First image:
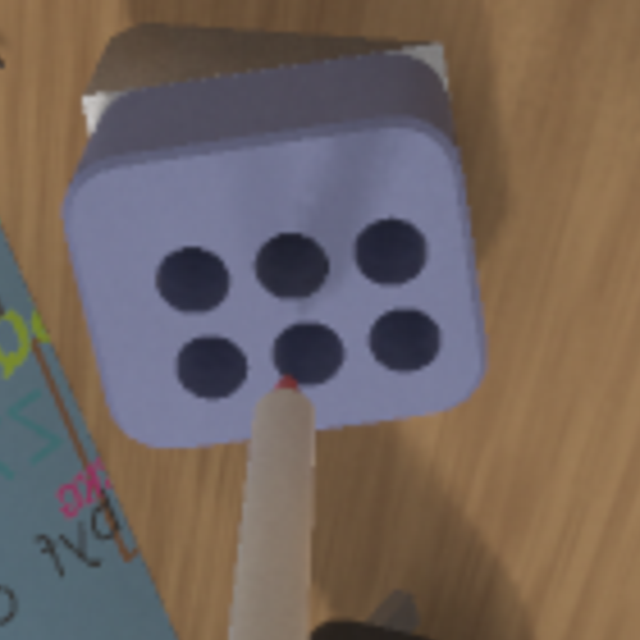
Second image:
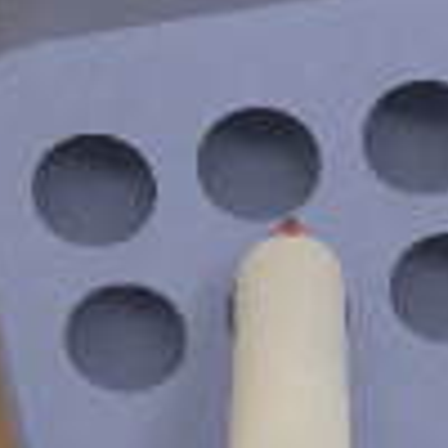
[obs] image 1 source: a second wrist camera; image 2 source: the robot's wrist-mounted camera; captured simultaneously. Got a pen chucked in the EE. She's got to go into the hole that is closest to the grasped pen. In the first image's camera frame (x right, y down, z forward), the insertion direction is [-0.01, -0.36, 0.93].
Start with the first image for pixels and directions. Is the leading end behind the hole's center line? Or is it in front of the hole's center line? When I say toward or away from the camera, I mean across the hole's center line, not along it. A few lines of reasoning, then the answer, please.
The first image: leading end at [287, 373], hole at [308, 354]
The second image: leading end at [290, 221], hole at [258, 164]
Let g be the gap along the axis, d the offset away from the first image's camera, and s the offset to the right in the first image
s ≈ -2.6 mm
In the first image it looks 2.7 mm out along the axis: 0.49 g + 0.87 d + 0.01 s = 2.7
In the second image it looks 4.4 mm out along the axis: 0.4 g - 0.91 d - 0.02 s = 4.4
Solving: g = 7.9 mm, d = -1.3 mm
So: In front
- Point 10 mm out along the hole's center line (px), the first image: [306, 391]
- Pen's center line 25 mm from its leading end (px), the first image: [279, 479]
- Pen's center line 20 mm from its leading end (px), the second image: [290, 339]
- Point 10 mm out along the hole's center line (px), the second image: [257, 216]
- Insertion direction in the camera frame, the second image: [0.00, -0.33, 0.94]
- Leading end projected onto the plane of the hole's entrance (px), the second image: [290, 180]
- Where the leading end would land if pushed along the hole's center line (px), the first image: [290, 345]
